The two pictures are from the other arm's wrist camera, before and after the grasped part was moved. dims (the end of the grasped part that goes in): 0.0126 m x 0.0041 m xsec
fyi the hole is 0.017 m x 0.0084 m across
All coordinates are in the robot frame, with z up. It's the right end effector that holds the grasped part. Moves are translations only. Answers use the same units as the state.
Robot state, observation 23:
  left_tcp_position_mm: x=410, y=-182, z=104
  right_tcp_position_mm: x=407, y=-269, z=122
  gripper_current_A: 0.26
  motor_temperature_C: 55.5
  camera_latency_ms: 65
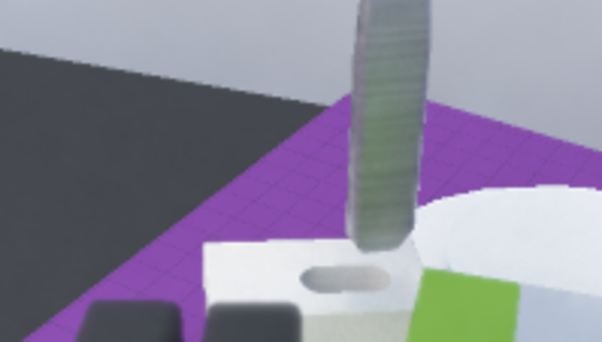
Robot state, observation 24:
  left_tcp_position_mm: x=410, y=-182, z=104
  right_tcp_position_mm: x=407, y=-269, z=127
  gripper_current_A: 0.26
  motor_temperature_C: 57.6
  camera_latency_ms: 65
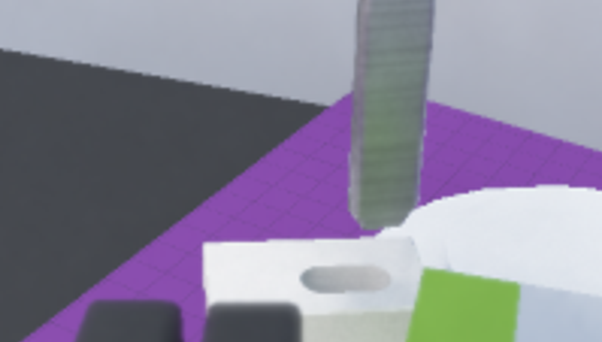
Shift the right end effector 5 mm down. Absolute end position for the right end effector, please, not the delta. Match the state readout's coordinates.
x=407, y=-269, z=122
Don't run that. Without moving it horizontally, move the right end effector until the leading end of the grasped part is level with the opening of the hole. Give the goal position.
x=407, y=-269, z=116
